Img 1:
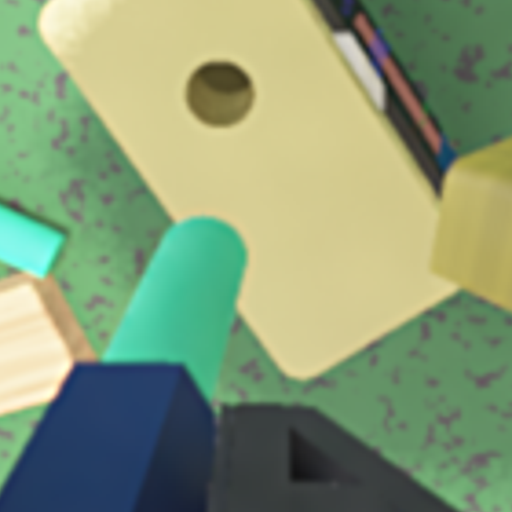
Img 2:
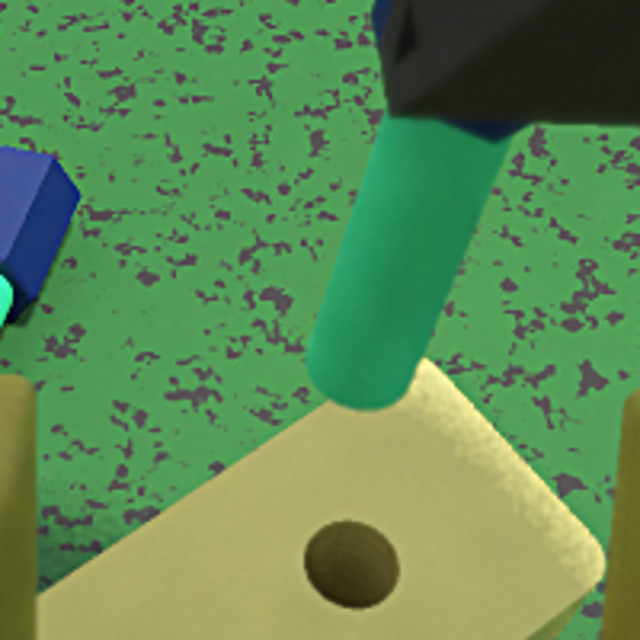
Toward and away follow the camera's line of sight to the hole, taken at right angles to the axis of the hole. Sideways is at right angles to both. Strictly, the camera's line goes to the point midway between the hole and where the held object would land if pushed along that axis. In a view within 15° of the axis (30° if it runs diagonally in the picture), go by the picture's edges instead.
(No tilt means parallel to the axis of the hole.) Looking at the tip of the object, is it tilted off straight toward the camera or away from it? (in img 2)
Toward
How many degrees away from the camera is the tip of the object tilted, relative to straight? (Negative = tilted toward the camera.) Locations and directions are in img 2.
-3°
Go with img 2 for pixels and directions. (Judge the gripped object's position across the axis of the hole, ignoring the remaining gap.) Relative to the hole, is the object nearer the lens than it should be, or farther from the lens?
Nearer
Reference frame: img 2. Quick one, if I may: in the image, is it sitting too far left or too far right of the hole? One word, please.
left
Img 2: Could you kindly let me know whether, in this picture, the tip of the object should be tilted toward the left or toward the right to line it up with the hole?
The tip should be tilted toward the left.
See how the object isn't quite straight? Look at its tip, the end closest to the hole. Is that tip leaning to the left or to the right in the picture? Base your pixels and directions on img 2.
Right
